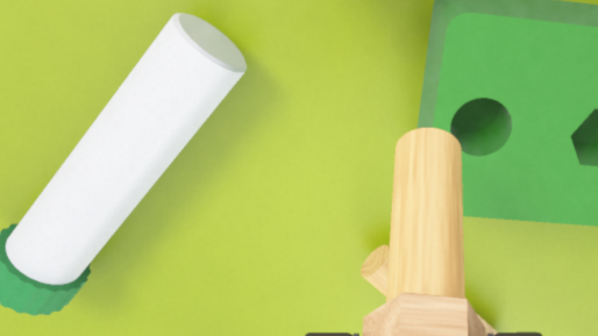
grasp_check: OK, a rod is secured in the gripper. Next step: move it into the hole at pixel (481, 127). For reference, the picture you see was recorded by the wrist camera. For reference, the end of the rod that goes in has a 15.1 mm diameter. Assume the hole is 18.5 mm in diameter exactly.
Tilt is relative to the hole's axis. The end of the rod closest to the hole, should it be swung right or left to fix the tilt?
It should be swung left.
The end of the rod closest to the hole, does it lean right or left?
It leans right.
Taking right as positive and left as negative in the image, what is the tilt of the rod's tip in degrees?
12°
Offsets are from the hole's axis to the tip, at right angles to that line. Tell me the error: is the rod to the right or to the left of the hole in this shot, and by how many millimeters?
To the left, 14.8 millimeters
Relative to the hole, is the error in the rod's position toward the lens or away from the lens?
Toward the lens
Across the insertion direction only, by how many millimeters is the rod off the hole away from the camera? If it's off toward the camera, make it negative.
-16.5 mm
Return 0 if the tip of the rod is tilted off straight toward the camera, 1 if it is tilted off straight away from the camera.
0
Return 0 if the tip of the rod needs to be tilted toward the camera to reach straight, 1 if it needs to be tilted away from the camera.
1
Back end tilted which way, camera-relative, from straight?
Away from the camera.
